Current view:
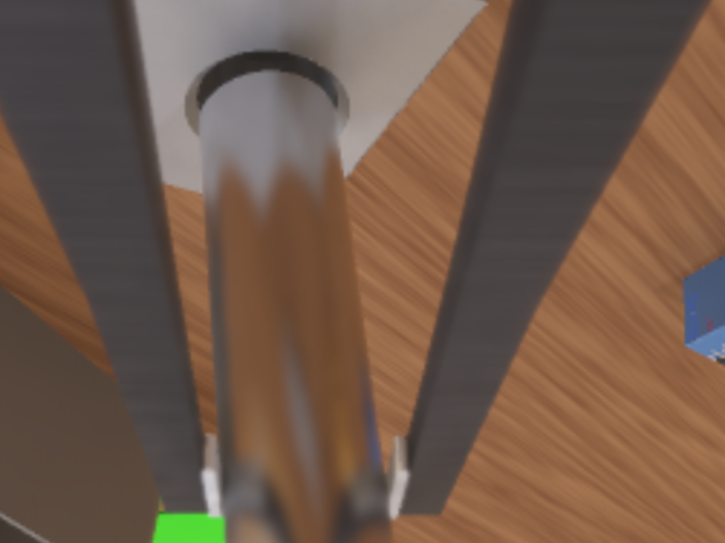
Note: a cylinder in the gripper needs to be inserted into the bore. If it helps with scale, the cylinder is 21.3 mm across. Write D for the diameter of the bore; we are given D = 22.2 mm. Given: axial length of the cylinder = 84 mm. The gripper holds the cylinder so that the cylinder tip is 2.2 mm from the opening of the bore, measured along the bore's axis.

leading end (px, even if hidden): [266, 117]
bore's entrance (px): [267, 111]
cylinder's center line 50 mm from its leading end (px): [294, 392]
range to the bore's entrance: 18.3 cm
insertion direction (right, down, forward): [0.00, -0.93, 0.36]
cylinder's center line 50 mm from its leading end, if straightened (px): [262, 409]
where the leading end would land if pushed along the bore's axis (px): [266, 105]
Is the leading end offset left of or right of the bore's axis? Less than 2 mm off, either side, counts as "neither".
neither
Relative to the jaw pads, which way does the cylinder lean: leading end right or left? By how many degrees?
left, 5°
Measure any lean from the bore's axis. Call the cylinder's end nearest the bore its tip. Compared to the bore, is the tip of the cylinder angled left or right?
Left.
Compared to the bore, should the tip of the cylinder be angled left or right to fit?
Right.
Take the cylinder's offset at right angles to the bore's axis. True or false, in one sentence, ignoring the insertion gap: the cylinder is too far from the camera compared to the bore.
False, it is not too far from the camera.
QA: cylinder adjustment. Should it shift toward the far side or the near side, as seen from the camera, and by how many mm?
Far side, 1 mm
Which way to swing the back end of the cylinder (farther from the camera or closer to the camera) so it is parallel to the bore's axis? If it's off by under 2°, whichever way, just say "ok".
farther
